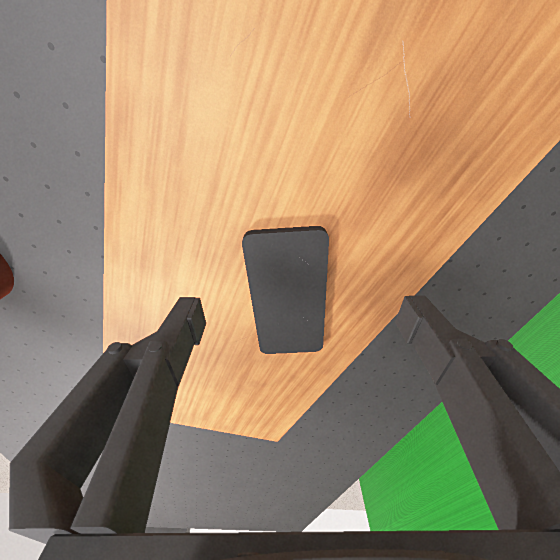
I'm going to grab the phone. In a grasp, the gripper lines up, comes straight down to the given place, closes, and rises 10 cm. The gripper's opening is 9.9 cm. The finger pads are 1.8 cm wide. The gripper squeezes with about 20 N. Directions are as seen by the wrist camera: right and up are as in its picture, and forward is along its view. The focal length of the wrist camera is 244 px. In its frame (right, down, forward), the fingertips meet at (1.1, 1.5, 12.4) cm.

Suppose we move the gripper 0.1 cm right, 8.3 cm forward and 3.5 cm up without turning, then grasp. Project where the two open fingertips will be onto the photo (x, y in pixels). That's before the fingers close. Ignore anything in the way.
(235, 256) and (352, 255)

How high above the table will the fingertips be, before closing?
0.3 cm

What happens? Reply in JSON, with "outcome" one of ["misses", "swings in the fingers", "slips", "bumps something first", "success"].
{"outcome": "success"}

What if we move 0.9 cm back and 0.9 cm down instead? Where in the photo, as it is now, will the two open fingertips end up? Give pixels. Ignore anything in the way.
(197, 332) and (409, 330)

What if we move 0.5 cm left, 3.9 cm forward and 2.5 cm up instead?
(215, 266) and (363, 265)

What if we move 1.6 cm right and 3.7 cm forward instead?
(245, 303) and (395, 302)

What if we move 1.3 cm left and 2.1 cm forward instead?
(192, 306) and (359, 304)

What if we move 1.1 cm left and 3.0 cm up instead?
(182, 251) and (377, 250)

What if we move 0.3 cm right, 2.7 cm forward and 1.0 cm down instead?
(222, 321) and (383, 320)

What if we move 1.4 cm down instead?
(203, 337) and (399, 335)
